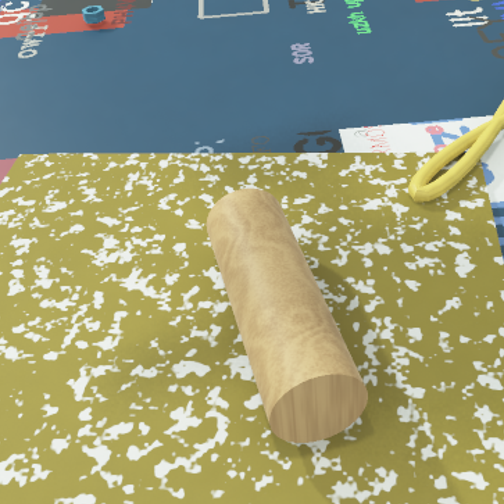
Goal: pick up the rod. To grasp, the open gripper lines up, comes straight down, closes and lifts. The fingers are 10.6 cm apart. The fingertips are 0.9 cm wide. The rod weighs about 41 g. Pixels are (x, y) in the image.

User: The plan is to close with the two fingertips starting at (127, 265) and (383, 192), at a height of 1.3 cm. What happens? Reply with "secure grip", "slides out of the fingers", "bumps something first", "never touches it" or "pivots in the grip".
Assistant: secure grip
